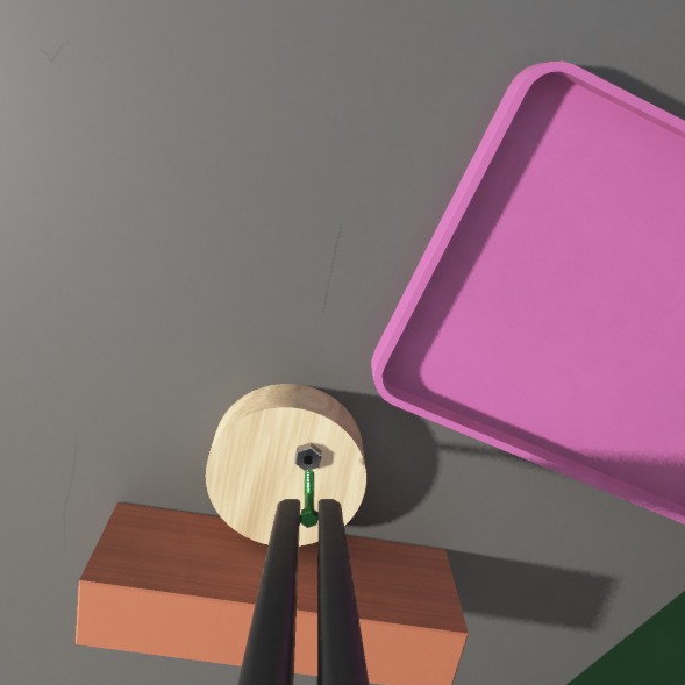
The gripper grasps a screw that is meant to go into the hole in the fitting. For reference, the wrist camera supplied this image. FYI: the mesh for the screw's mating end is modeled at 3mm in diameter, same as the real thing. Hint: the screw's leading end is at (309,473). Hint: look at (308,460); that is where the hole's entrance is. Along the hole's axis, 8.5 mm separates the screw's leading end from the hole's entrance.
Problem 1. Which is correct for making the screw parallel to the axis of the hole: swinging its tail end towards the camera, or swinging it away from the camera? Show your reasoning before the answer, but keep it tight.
If it were straight, the screw would be seen about 31° from end-on
It's seen about 29° from end-on
Its tail end leans 31 - 29 = 2° towards the camera, so its tip points away from the camera
Final answer: Away
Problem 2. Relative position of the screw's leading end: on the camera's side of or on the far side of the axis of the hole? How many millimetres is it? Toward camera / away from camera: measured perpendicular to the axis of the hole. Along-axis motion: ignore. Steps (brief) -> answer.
Tip at (309,473), hole at (308,460)
Gap along the axis ≈ 8.5 mm
Pushed straight in, it lands at (309,458)
Its miss has a component of 1.2 px towards the camera
Scale that way ≈ 2.81 px/mm
Offset = 1.2 / 2.81 = 0.4 mm
Final answer: 0.4 mm to the camera's side
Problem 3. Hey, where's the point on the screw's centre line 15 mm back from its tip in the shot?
(309,500)
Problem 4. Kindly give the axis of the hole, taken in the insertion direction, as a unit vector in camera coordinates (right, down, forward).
[0.00, -0.35, 0.94]
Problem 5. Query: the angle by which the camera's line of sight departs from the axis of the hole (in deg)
30
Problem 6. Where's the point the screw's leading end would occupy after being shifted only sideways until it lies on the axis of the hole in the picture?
(307,474)
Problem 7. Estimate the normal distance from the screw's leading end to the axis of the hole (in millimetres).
0.7
